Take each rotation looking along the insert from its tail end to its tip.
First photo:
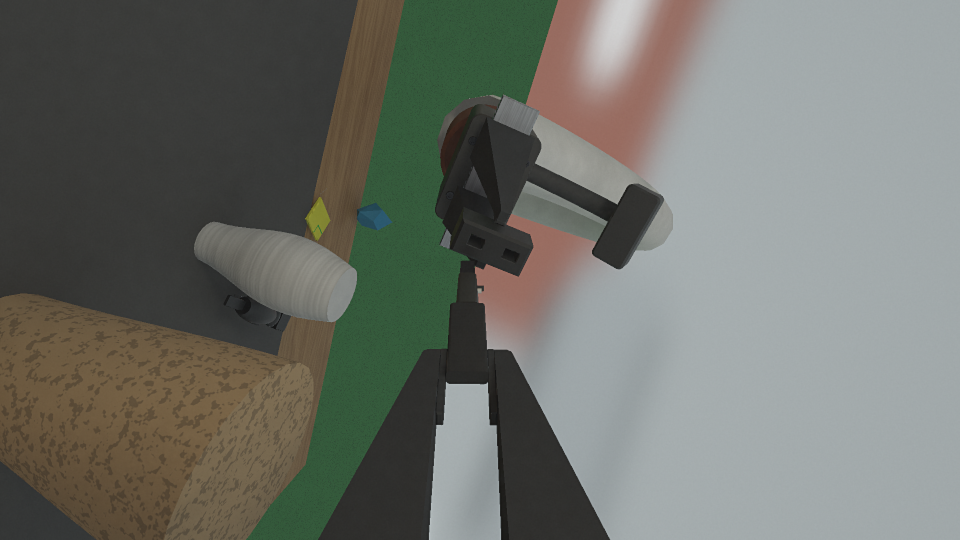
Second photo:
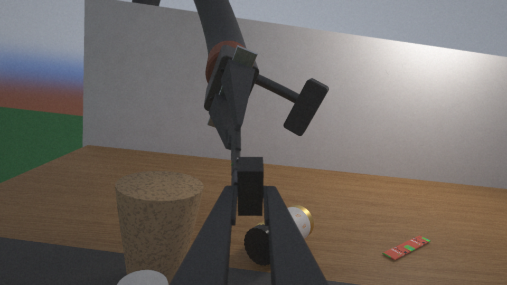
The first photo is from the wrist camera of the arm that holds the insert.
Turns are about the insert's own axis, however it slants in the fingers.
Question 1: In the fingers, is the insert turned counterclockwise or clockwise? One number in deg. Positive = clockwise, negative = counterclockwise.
0
